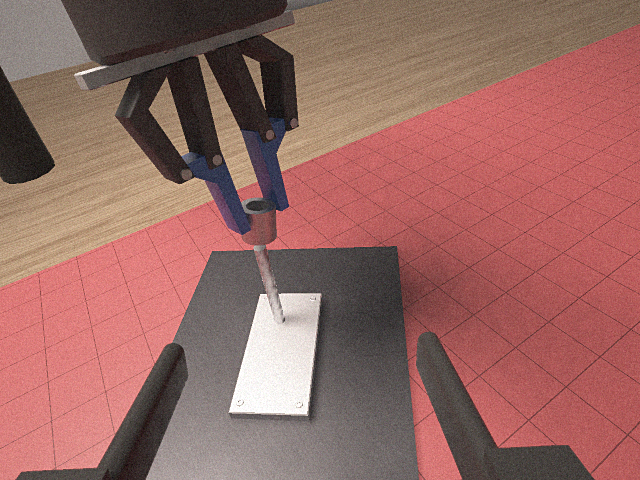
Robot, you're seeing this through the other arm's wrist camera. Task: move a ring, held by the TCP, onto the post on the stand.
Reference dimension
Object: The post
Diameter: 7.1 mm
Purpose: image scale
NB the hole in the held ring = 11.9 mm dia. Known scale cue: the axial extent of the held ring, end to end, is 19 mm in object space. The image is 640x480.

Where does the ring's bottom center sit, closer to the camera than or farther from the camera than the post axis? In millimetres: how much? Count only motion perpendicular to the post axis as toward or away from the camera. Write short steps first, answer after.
Bottom at (259, 236), post at (259, 247)
Gap along the axis ≈ 10.4 mm
Pushed straight on, it lands at (263, 250)
Its miss has a component of 4.6 px closer to the camera
Scale that way ≈ 1.14 px/mm
Offset = 4.6 / 1.14 = 4.0 mm
=> 4.0 mm closer

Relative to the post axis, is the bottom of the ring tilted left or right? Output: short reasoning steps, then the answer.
Bottom at (259, 236)
10 mm back along its center line: (258, 220)
If it were straight, that would be at (255, 221)
The difference has a component of 3.2 px right
At about 1.93 px/mm, that's 3.2 / 1.93 = 1.7 mm
Its top leans asin(1.7 / 10) = 10° that way, so its bottom points left
=> left

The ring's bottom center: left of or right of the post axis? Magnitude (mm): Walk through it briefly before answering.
Bottom at (259, 236), post at (259, 247)
Gap along the axis ≈ 10.4 mm
Pushed straight on, it lands at (263, 250)
Its miss has a component of 2.6 px right
Scale that way ≈ 1.81 px/mm
Offset = 2.6 / 1.81 = 1.4 mm
=> 1.4 mm right

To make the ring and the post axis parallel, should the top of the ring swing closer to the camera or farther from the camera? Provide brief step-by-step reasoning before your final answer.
If it were straight, the ring would be seen about 53° from end-on
It's seen about 58° from end-on
Its top leans 58 - 53 = 5° farther from the camera, so its bottom points closer to the camera
=> closer
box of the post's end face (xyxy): [253, 242, 265, 251]
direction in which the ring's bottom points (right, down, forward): [-0.02, 0.85, 0.52]
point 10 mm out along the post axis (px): (255, 233)
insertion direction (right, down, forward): [0.12, 0.77, 0.63]
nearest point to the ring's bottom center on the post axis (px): (255, 232)
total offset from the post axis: 4.3 mm
